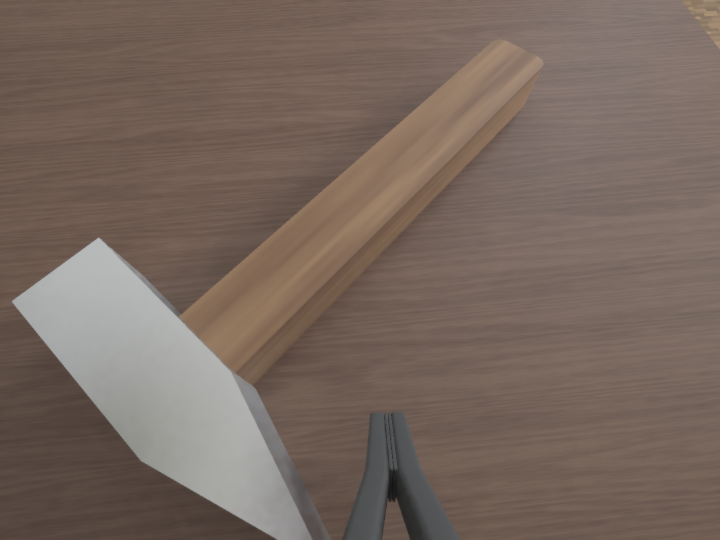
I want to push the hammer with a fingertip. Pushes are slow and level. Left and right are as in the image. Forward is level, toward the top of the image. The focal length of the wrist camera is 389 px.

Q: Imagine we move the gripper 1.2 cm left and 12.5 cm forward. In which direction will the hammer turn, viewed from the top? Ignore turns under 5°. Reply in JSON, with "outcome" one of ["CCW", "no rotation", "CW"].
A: {"outcome": "CCW"}
